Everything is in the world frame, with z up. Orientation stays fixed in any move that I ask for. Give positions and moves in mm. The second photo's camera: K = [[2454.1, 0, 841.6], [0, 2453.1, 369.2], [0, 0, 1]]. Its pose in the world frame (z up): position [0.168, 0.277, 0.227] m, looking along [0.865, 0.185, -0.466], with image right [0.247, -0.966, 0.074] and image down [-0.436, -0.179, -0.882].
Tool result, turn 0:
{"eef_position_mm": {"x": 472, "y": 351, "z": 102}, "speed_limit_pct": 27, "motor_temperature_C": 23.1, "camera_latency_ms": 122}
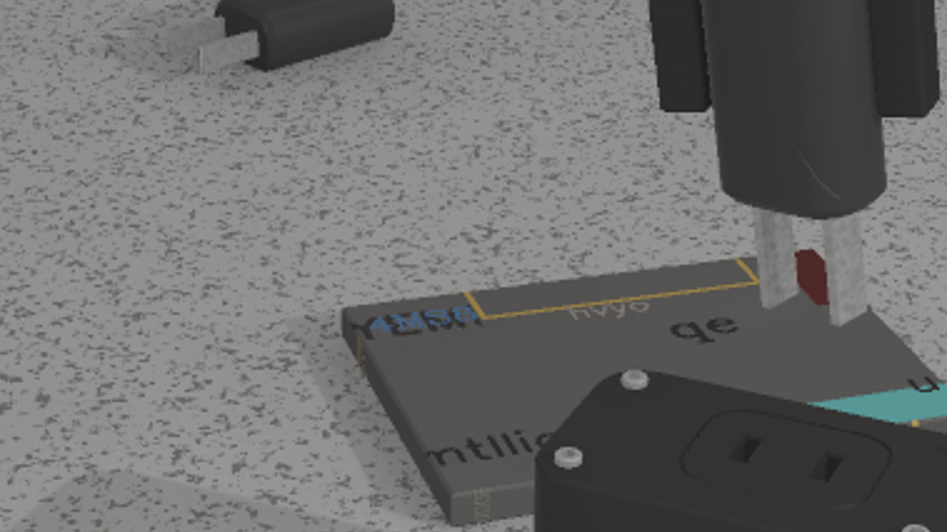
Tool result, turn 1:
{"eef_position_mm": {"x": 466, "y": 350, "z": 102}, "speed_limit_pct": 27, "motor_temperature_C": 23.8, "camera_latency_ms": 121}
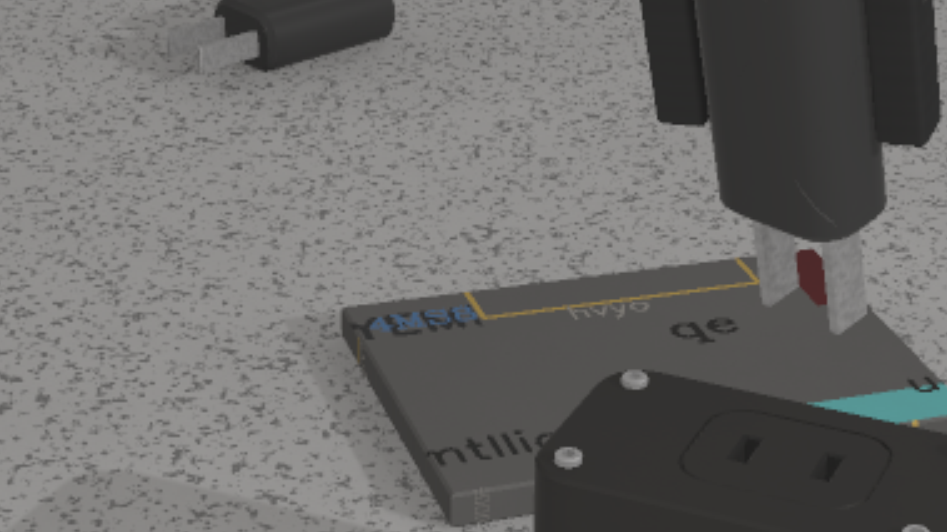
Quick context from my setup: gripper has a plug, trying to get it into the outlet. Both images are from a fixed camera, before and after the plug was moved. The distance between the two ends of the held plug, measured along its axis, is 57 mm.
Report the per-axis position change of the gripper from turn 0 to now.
{"x": -6, "y": -1, "z": 0}
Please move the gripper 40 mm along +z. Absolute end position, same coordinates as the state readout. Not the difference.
{"x": 466, "y": 350, "z": 142}
